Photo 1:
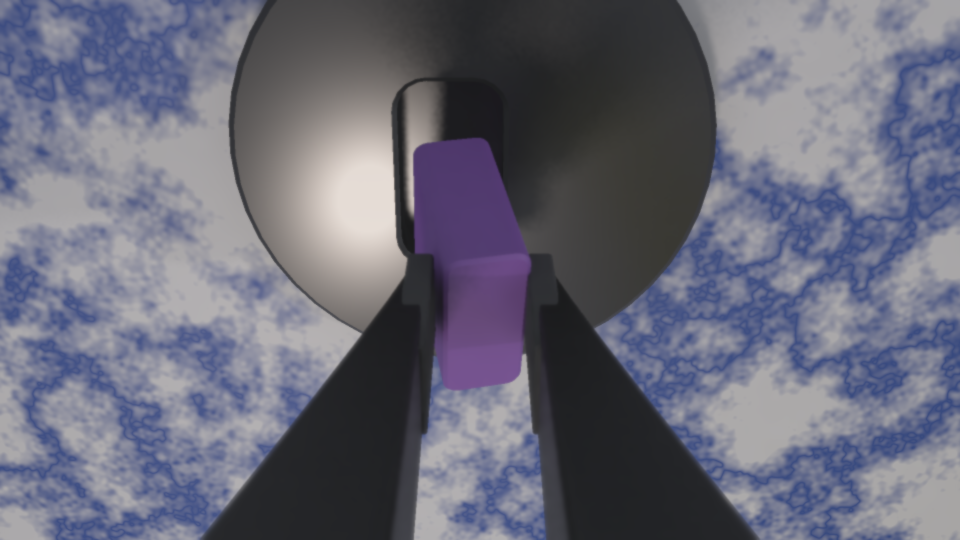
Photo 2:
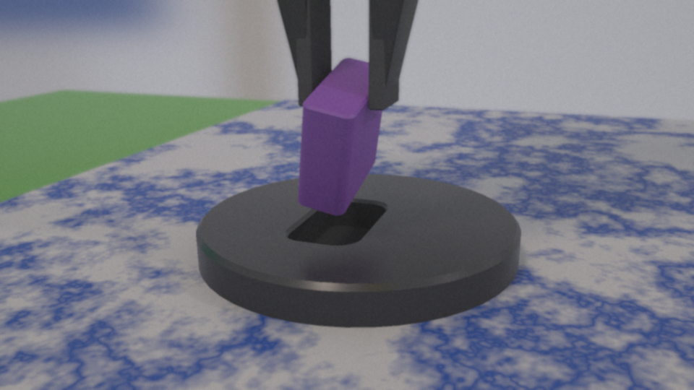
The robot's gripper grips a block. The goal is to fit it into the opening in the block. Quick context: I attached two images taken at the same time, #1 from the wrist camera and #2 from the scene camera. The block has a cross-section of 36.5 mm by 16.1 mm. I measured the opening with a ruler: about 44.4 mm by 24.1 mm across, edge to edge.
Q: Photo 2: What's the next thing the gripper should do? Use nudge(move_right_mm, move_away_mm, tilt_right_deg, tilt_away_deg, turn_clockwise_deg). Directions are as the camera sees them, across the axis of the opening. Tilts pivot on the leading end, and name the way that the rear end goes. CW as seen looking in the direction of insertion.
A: nudge(0.3, 1.2, -5, 20, 0)
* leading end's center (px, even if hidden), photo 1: (450, 206)
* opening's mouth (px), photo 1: (450, 177)
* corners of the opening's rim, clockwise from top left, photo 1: (395, 82), (504, 83), (501, 263), (402, 262)
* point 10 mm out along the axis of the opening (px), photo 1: (449, 193)
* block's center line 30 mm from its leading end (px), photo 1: (478, 303)
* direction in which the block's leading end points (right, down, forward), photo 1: [-0.21, -0.68, 0.70]
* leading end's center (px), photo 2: (338, 181)
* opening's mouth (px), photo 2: (339, 218)
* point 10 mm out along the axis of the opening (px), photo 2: (339, 191)
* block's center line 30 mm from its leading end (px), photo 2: (346, 103)
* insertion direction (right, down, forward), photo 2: [0.01, 0.95, 0.31]
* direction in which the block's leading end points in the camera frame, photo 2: [-0.09, 0.79, 0.61]
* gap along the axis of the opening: 14 mm
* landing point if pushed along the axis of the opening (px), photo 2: (338, 220)
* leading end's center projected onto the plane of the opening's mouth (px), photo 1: (451, 182)
